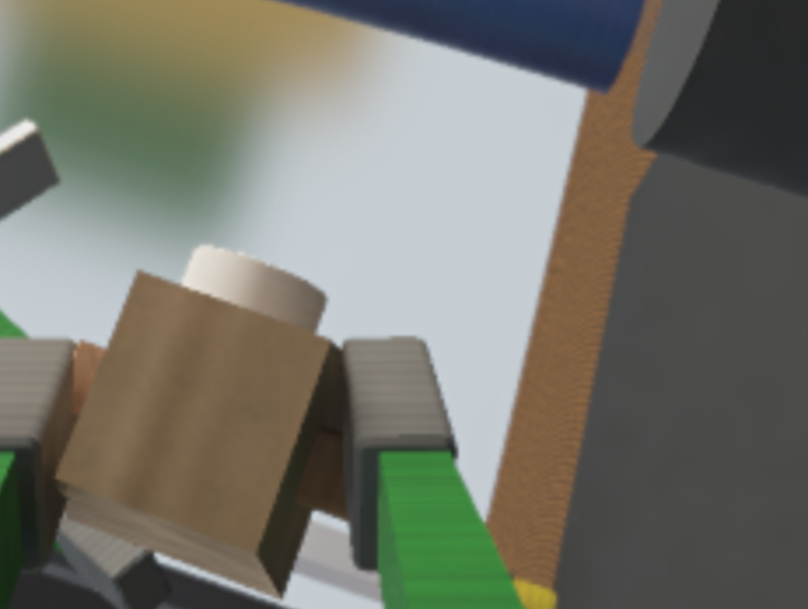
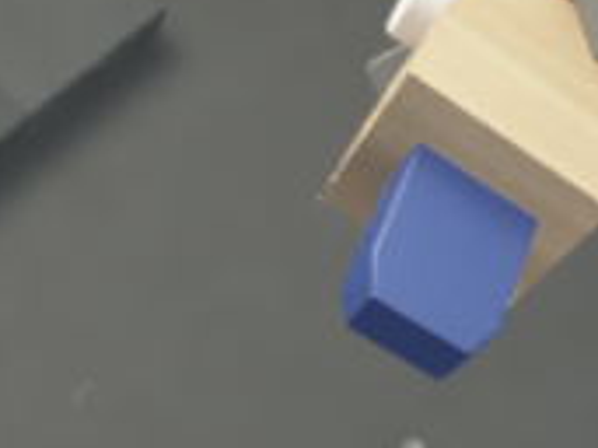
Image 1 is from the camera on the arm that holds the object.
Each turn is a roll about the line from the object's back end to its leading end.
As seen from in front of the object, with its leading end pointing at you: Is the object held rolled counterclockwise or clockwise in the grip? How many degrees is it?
counterclockwise, 20°

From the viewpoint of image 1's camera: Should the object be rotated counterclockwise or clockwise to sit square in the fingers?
counterclockwise

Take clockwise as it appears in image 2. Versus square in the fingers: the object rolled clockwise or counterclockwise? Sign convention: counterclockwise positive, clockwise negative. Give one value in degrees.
20

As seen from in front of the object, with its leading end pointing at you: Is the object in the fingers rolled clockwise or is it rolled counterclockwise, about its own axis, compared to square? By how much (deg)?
counterclockwise, 20°
